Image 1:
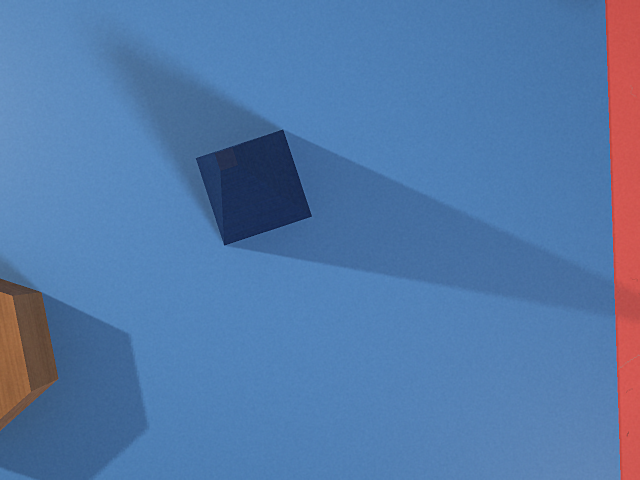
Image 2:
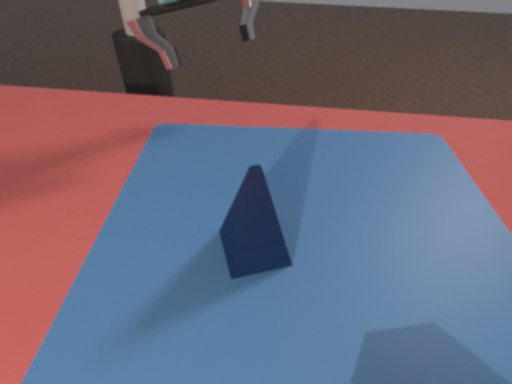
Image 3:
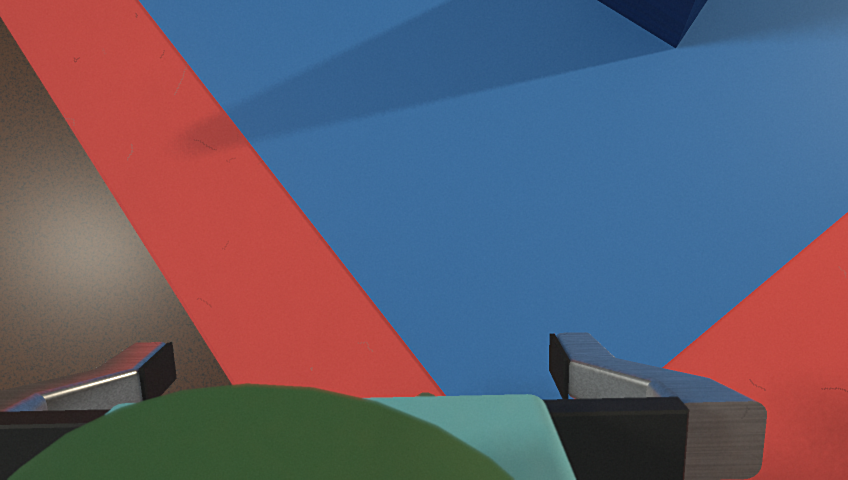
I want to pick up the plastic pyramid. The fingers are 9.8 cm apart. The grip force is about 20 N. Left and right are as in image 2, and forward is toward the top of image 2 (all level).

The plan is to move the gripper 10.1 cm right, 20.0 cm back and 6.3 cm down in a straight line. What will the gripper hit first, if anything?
The plastic pyramid
